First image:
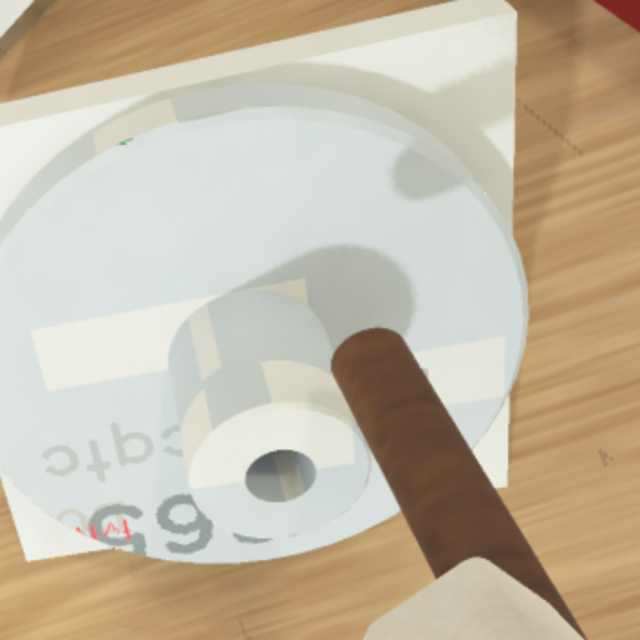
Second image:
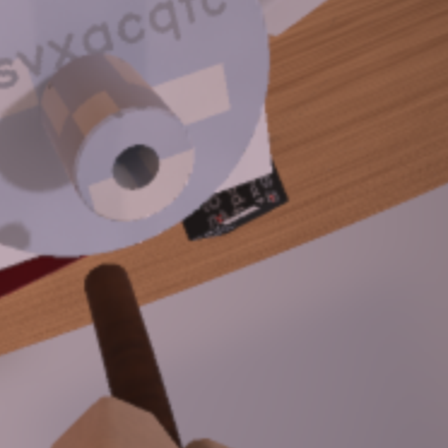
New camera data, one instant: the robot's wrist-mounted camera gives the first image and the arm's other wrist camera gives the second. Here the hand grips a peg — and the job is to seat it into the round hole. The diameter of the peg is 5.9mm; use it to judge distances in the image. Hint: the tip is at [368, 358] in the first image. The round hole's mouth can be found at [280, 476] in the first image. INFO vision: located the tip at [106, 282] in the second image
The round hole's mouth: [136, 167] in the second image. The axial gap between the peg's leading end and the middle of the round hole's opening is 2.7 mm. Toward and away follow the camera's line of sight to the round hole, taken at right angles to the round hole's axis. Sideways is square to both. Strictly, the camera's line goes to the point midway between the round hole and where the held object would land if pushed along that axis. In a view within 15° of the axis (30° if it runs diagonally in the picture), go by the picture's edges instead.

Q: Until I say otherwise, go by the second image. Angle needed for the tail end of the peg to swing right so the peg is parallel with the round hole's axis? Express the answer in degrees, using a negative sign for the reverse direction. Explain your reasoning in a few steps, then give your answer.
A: Tip at [106, 282]
20 mm back along its center line: [138, 393]
If it were straight, that would be at [153, 394]
The difference has a component of 13.0 px left
At about 9.22 px/mm, that's 13.0 / 9.22 = 1.4 mm
Its tail end leans asin(1.4 / 20) = 4° that way, so its tip points right
=> 4
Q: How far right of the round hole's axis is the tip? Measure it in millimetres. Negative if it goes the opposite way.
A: -10.1
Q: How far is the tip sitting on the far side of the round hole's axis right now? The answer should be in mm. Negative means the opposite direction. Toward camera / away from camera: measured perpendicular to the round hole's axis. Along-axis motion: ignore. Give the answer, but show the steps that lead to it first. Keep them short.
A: The second image: tip at [106, 282], round hole at [136, 167]
The first image: tip at [368, 358], round hole at [280, 476]
Let g be the gap along the axis, d the offset away from the second image's camera, and s the offset to the right in the second image
s ≈ -10.1 mm
In the second image it looks 9.9 mm out along the axis: 0.57 g + 0.82 d + 0.08 s = 9.9
In the first image it looks -7.2 mm out along the axis: 0.68 g - 0.73 d + 0.08 s = -7.2
Solving: g = 2.6 mm, d = 11.2 mm
=> 11.2
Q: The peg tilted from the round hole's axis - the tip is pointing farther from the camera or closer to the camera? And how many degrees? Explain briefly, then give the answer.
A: If it were straight, the peg would be seen about 41° from end-on
It's seen about 38° from end-on
Its tail end leans 41 - 38 = 3° closer to the camera, so its tip points farther from the camera
=> Farther, 3 degrees
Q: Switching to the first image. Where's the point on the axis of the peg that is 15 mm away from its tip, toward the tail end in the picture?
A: [443, 492]
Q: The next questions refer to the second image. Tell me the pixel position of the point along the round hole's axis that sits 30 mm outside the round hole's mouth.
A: [236, 331]
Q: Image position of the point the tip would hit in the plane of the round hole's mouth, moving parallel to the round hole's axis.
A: [100, 269]
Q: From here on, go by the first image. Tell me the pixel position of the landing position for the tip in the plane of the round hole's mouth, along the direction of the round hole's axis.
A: [360, 339]
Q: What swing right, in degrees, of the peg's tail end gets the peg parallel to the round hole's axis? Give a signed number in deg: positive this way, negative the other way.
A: -4
